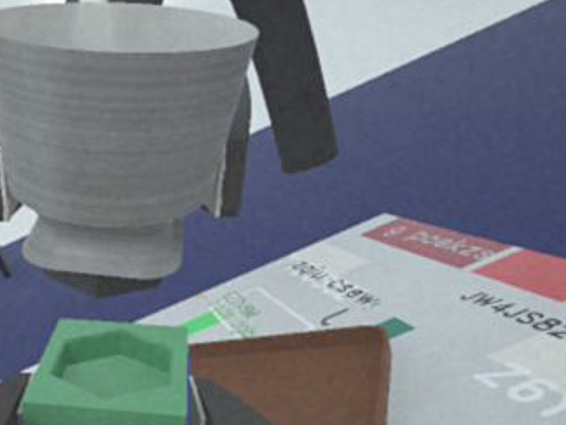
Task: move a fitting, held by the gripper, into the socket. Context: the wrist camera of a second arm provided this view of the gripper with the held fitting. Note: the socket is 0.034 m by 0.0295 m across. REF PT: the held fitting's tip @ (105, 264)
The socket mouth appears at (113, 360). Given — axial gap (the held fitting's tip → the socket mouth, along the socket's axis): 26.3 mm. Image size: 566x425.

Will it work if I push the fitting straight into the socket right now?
Not yet. Tilt the fitting's back end 2 degrees left and 9 degrees away from the camera, pivoting on its tip. Move the fitting 2 mm right and 1 mm towards the camera. Then push it straight in.
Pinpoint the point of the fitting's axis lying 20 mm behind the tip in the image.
(109, 183)
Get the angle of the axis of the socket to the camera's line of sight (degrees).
58
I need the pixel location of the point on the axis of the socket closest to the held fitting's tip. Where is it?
(114, 266)
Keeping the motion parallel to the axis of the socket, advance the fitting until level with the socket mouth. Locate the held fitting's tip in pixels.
(105, 357)
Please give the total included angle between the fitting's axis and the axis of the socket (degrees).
9
